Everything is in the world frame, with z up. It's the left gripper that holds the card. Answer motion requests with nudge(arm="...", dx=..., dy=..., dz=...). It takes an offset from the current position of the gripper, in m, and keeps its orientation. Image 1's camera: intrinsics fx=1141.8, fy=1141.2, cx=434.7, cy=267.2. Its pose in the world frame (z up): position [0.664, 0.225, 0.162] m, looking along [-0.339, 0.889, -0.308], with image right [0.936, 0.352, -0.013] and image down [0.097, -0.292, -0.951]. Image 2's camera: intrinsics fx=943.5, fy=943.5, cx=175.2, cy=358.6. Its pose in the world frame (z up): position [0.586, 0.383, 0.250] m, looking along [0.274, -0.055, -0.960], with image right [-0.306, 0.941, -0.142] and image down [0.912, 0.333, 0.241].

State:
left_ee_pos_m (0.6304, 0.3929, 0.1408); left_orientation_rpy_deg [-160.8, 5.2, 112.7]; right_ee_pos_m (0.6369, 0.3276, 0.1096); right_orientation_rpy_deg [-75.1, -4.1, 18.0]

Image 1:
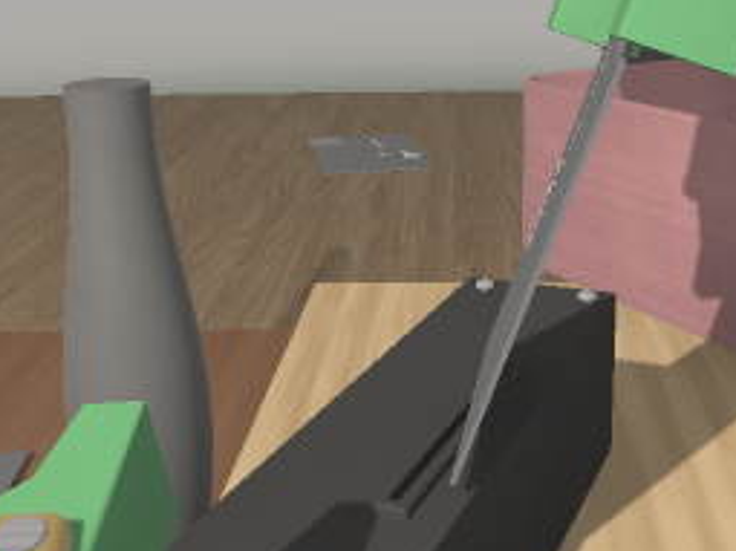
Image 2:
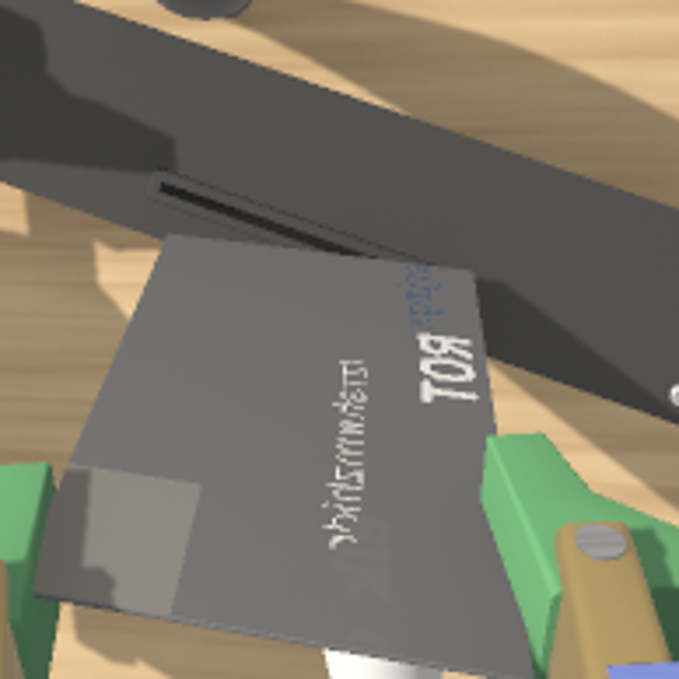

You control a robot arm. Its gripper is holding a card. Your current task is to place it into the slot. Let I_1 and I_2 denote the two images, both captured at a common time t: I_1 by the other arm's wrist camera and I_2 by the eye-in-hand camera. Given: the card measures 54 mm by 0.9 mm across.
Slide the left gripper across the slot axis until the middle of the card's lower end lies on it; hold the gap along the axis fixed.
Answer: nudge(arm="left", dx=-0.0016, dy=-0.0030, dz=0.0000)
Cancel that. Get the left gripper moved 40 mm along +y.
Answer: nudge(arm="left", dx=0.0000, dy=0.0400, dz=0.0000)
